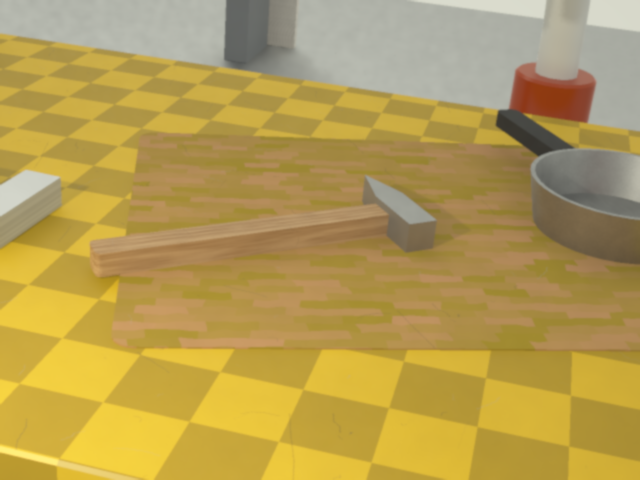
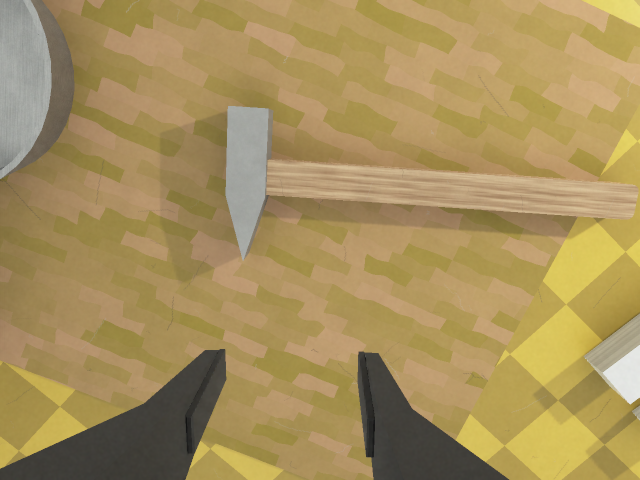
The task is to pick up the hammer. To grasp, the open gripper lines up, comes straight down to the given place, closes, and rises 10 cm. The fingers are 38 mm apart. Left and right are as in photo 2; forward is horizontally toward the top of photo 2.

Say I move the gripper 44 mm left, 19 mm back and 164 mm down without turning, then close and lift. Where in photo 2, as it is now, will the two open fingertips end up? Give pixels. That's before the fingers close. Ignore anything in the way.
[212, 272] and [273, 273]

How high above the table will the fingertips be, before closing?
10 mm

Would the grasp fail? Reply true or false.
true
